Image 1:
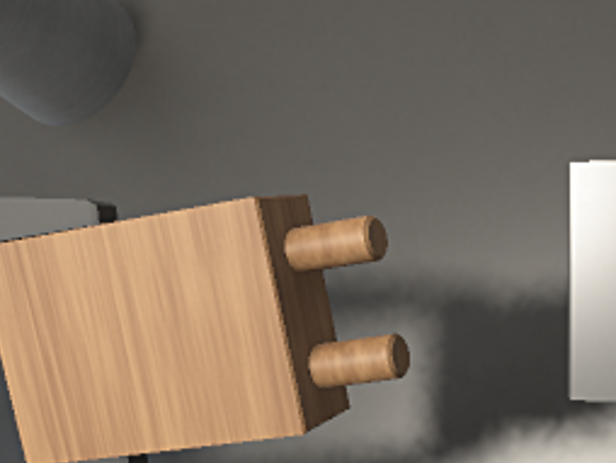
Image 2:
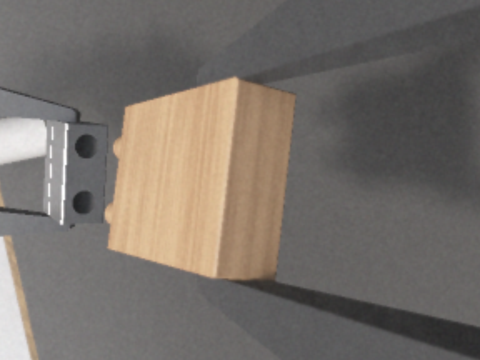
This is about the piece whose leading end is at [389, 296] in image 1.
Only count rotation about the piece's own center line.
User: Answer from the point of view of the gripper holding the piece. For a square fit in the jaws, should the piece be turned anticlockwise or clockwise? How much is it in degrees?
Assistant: 7 degrees anticlockwise
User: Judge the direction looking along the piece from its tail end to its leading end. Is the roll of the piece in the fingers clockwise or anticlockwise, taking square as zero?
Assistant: clockwise
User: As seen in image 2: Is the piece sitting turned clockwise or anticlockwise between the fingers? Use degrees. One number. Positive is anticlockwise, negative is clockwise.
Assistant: -7
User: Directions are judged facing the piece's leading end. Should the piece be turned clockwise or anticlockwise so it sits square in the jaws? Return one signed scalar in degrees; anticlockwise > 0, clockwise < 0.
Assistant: -7
